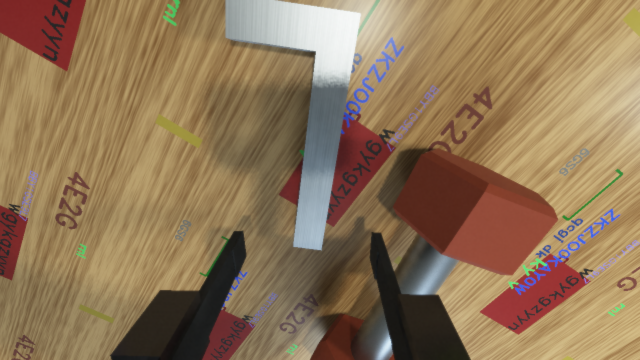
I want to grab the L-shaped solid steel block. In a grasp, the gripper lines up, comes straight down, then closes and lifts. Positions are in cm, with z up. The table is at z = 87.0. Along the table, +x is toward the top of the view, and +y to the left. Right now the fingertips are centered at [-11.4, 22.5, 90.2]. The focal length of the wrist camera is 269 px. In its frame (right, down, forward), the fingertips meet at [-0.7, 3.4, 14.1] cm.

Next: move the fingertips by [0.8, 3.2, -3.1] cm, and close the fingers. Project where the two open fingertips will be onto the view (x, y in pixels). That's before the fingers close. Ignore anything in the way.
[207, 202] and [312, 203]

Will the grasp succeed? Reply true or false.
false
